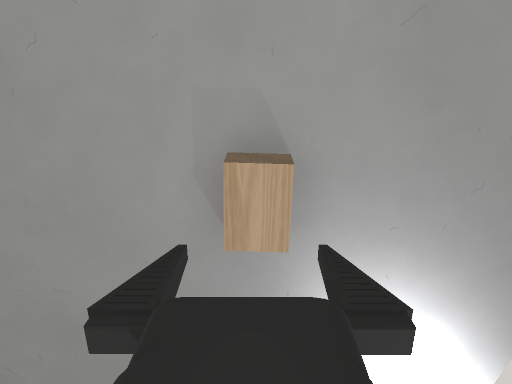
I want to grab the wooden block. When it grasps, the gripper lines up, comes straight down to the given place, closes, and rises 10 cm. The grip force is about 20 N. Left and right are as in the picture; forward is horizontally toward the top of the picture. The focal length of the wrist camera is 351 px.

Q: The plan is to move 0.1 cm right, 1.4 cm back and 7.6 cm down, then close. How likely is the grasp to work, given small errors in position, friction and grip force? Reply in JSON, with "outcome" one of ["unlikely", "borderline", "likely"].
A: {"outcome": "likely"}

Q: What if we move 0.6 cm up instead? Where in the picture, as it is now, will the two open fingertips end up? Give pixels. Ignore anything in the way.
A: (184, 258) and (320, 259)

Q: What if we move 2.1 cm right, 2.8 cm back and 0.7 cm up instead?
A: (232, 312) and (360, 312)

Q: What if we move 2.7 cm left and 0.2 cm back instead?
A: (129, 256) and (259, 256)

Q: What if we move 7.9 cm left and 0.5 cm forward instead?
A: (14, 241) and (144, 241)

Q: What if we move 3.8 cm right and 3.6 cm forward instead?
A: (271, 176) and (413, 176)

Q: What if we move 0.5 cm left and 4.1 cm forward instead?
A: (168, 164) and (311, 164)

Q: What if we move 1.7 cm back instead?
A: (188, 283) and (315, 283)

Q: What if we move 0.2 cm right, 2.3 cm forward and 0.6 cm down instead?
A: (191, 201) and (323, 201)
